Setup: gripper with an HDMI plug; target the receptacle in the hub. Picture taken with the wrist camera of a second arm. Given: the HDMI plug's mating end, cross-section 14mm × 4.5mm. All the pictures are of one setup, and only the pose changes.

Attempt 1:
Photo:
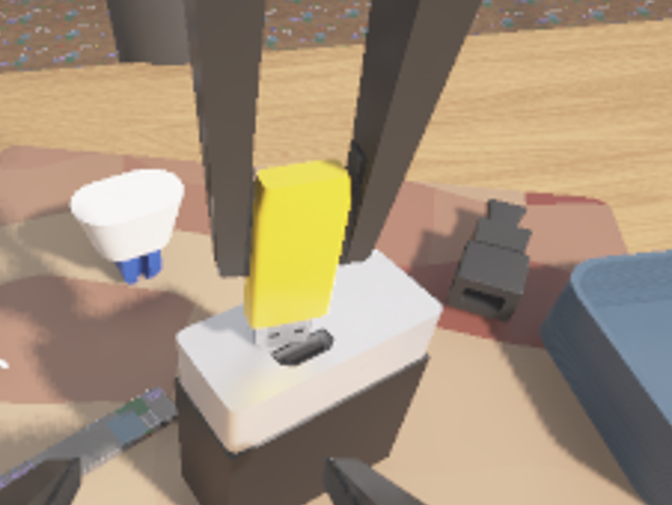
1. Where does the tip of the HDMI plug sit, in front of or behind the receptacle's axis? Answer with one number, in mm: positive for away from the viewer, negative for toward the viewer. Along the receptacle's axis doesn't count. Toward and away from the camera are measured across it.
1.7
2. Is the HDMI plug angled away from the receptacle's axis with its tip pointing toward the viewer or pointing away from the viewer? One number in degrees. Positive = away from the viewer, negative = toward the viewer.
0
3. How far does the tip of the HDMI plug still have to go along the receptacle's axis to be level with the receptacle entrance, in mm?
0.8 mm

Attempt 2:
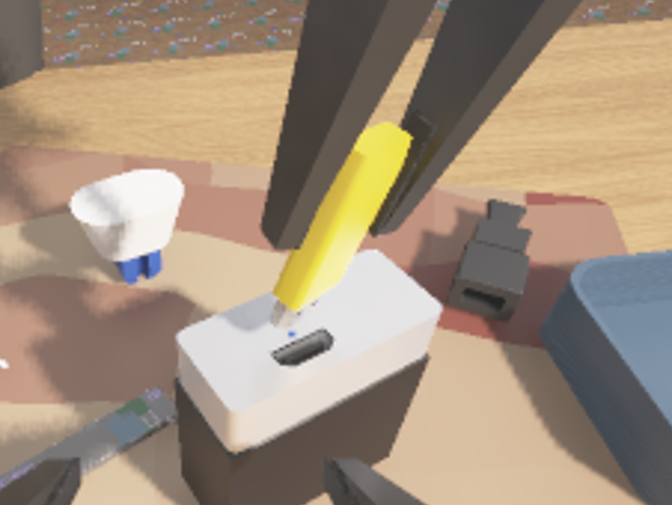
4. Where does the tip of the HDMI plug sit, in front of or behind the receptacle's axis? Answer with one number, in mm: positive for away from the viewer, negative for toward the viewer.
3.2
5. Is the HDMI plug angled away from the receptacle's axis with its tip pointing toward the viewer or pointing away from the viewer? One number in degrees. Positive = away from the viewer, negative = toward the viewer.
-5
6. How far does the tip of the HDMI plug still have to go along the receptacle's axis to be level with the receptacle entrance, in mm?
7.5 mm

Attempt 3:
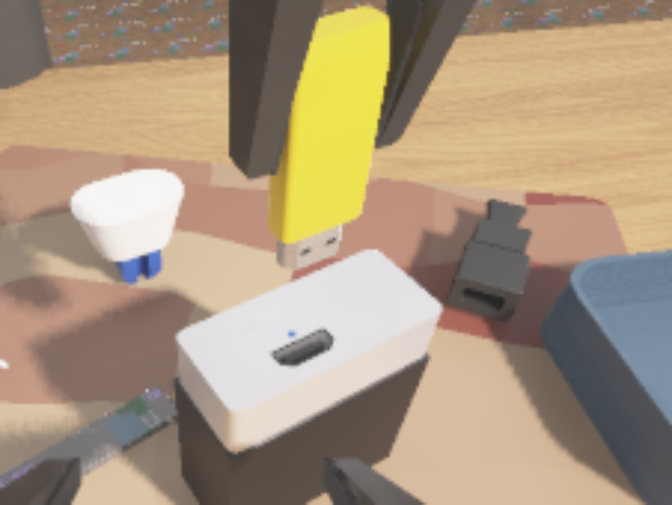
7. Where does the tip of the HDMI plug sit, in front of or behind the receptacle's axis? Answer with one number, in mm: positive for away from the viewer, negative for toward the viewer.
2.2
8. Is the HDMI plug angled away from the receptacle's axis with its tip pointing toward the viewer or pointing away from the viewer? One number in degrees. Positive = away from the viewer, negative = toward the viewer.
-1
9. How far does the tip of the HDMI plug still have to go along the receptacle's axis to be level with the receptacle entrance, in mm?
26.8 mm

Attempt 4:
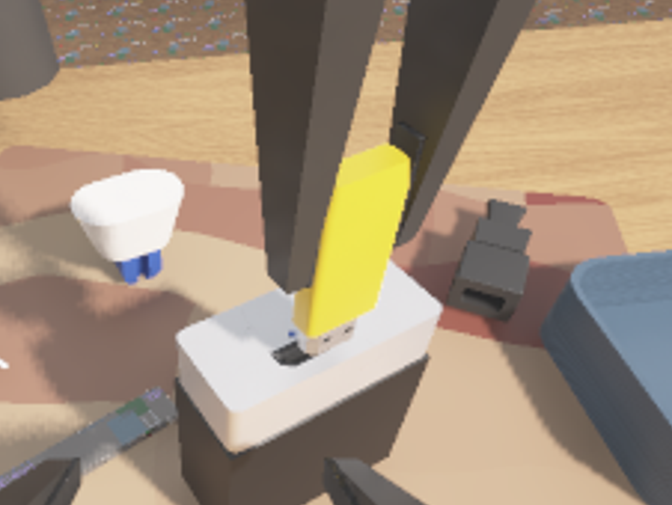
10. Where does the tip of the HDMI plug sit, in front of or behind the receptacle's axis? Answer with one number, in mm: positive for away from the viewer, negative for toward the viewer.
-1.4
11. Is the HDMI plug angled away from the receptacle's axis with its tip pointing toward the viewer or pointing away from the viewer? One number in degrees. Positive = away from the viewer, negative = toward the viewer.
0
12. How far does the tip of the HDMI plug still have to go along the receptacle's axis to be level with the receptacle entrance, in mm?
5.9 mm

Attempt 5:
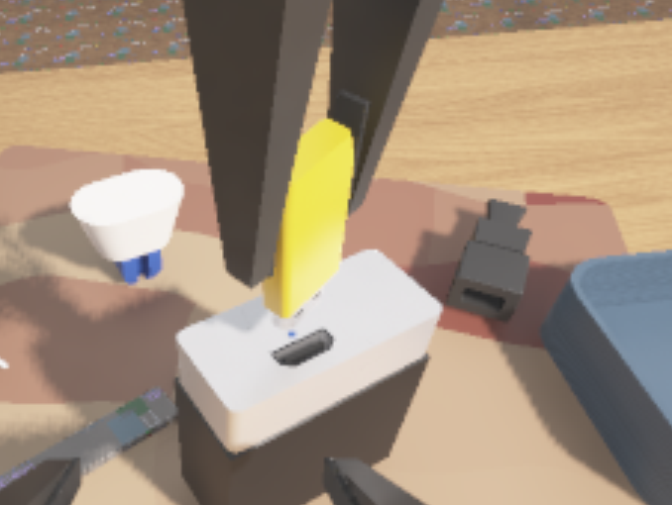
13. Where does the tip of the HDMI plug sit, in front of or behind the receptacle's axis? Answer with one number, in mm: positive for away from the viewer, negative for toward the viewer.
2.5
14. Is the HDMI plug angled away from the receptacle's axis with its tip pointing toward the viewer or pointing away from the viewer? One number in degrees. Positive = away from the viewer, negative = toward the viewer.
9
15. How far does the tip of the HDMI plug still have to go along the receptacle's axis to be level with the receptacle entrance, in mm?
10.3 mm

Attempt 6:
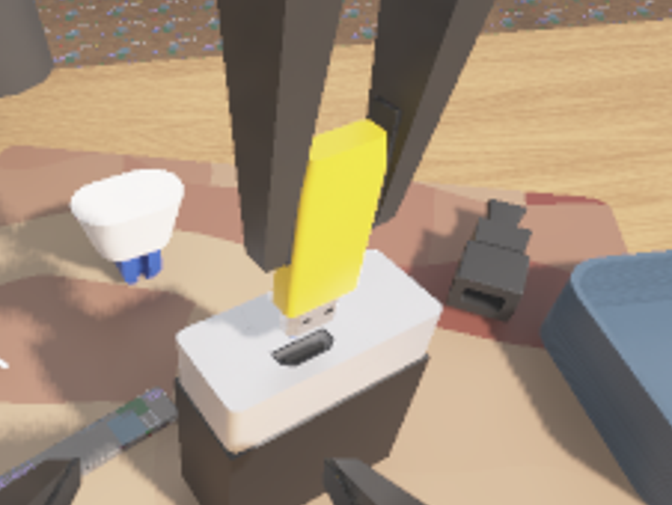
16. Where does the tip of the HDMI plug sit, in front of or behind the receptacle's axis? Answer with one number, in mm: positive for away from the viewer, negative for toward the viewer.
0.0
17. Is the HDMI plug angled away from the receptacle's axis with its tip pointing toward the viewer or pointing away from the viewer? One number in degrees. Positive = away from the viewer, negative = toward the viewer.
0
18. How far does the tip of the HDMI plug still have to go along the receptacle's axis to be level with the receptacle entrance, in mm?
9.3 mm

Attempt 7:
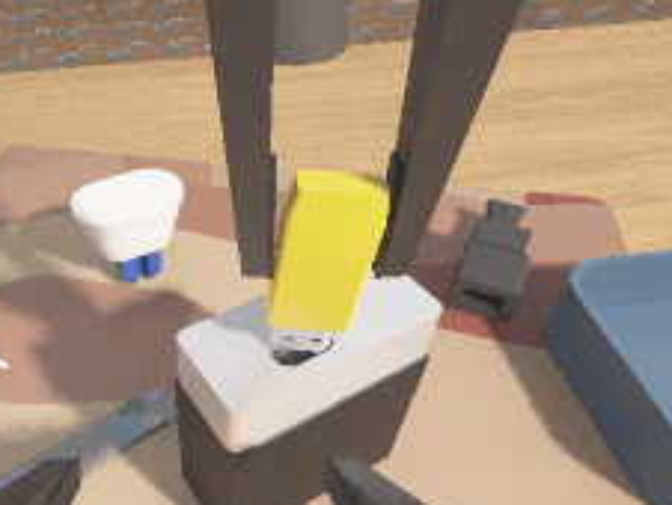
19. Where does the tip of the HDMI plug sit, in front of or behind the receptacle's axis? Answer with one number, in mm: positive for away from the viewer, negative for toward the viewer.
0.2
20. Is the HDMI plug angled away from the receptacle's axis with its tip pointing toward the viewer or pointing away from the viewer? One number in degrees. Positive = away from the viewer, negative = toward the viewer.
1
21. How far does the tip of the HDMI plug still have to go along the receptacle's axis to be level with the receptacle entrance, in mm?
1.3 mm
